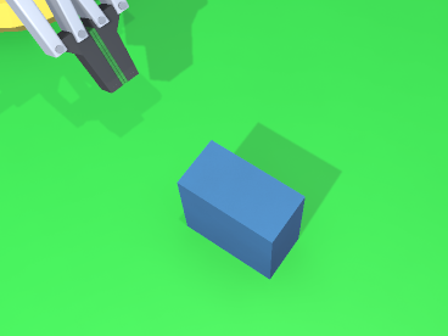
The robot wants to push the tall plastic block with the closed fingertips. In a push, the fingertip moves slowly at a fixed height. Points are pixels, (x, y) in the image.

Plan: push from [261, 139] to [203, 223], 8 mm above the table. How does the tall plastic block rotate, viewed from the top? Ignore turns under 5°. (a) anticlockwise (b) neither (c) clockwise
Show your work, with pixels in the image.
In the image, it goes mostly down.
The center of mass is at [241, 212]. Projected to the push's height, it's at [242, 227].
The push's line passes left of the center of mass.
Pushing down, left of the center of mass, turns it counterclockwise.
Answer: a
